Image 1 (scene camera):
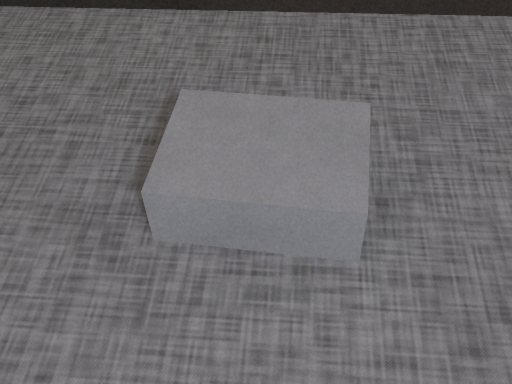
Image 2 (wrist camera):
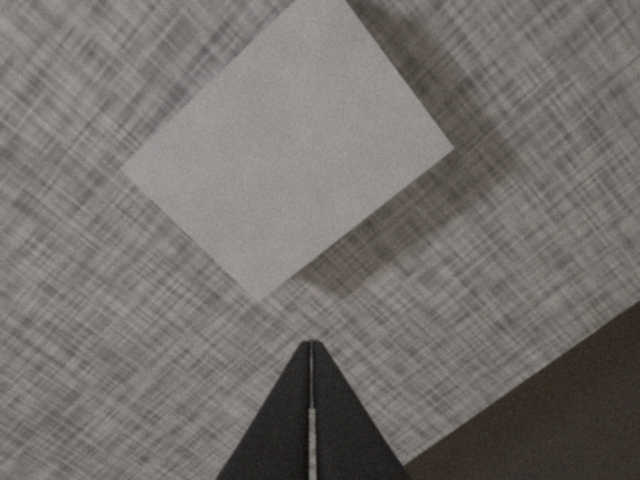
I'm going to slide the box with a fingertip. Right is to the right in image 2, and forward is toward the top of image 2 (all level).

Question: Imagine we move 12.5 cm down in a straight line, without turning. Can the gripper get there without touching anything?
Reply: No.
